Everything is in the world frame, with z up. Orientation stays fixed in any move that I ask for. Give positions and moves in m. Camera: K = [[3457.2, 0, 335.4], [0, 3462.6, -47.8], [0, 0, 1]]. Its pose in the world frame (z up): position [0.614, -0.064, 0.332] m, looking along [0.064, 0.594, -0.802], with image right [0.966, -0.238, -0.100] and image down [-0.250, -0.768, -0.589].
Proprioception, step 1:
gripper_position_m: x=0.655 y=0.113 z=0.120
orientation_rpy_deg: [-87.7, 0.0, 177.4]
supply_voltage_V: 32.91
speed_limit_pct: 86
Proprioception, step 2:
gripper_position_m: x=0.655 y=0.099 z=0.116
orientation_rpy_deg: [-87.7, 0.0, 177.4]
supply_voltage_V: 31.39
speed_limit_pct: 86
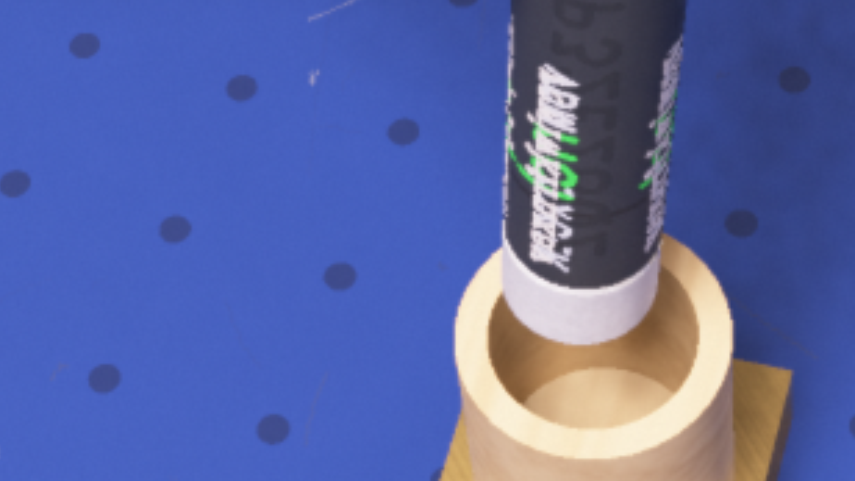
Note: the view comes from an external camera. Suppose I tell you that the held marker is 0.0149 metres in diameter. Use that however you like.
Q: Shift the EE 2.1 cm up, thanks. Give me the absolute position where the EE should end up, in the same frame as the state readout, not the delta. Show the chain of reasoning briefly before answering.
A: Now at x=0.655 y=0.099 z=0.116
Move by x=0.000 y=0.000 z=0.021
x: 0.655 + 0.000 = 0.655
y: 0.099 + 0.000 = 0.099
z: 0.116 + 0.021 = 0.137
Answer: x=0.655 y=0.099 z=0.137

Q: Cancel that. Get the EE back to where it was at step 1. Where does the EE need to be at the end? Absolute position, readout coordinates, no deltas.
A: x=0.655 y=0.113 z=0.120
